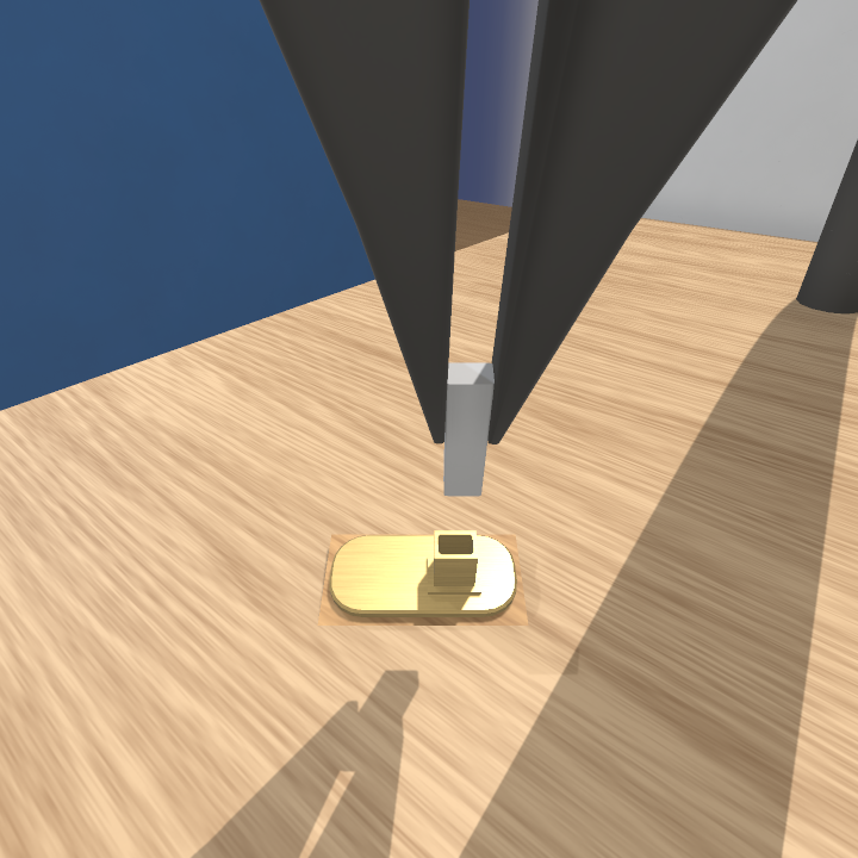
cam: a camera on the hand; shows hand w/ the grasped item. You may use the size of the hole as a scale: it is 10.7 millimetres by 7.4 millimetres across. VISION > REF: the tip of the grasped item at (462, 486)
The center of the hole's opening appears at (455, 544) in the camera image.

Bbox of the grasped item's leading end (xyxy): [443, 476, 481, 496]
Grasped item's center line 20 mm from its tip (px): (465, 434)
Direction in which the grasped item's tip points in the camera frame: [0.01, 0.66, 0.75]

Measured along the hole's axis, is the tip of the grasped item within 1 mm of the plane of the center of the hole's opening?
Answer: No
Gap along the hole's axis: 36 mm

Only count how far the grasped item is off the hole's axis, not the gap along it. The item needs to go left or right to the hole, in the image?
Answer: Left

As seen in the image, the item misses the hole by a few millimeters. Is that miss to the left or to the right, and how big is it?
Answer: To the right, 1 mm

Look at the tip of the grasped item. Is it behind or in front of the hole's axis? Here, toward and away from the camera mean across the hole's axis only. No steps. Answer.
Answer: In front

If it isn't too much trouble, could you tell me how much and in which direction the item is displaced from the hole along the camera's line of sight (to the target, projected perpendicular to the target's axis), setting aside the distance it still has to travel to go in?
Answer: 7 mm toward the camera

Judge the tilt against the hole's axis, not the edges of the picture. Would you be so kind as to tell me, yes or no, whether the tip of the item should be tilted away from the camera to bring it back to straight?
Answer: No

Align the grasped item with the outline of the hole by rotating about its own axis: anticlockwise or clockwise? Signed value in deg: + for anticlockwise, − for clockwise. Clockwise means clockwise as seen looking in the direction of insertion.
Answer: +0.7

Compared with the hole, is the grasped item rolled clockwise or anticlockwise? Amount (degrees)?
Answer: Clockwise, 0.7 degrees
